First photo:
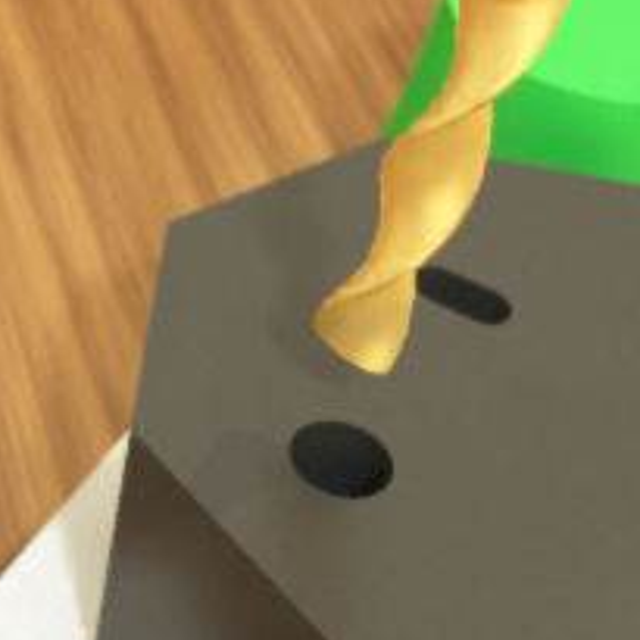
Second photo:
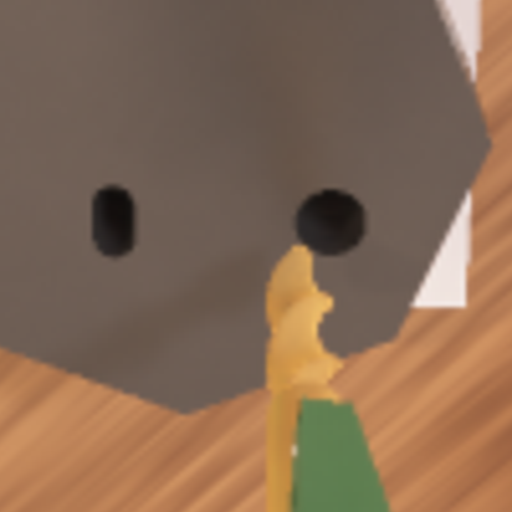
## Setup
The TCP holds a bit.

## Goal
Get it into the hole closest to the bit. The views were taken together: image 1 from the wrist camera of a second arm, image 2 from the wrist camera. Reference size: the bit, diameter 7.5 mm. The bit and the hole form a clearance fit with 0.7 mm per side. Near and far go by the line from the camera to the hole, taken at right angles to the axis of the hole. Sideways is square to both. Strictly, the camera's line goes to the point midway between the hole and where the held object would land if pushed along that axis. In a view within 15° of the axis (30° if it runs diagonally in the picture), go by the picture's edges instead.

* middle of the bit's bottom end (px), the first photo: (350, 345)
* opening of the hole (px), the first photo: (340, 458)
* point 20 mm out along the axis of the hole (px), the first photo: (384, 287)
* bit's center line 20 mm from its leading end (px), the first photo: (426, 180)
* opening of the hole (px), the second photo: (331, 223)
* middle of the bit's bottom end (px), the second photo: (298, 274)
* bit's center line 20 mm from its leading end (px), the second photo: (301, 334)
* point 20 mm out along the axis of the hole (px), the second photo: (335, 298)
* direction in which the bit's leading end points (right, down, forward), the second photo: [-0.03, -0.20, 0.98]
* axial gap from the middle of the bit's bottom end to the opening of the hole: 8.8 mm
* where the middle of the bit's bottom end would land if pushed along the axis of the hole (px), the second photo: (297, 242)
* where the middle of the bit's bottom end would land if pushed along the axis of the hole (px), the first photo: (333, 417)
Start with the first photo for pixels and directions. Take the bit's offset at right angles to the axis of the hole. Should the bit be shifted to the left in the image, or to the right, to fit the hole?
It should be shifted to the right.
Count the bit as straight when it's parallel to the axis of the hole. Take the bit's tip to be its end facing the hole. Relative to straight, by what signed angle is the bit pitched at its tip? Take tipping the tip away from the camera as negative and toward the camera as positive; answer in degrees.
-2°
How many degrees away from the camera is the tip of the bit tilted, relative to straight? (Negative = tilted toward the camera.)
2°
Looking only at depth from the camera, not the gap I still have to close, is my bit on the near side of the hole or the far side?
It's on the far side.
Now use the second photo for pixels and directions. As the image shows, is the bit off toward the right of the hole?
No
